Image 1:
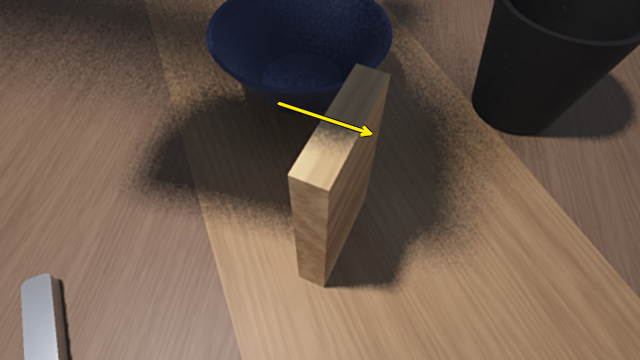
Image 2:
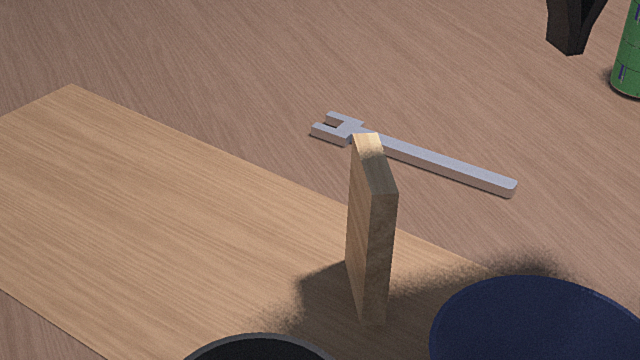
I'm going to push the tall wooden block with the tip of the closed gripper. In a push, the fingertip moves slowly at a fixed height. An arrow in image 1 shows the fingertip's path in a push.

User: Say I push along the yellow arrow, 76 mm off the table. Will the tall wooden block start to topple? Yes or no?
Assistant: Yes
